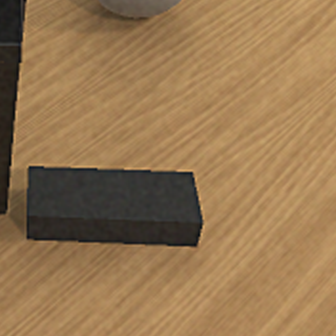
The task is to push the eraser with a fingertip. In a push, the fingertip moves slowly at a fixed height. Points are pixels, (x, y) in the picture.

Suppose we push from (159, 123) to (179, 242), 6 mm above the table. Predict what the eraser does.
It slides, and turns clockwise by about 50° (seen from above).
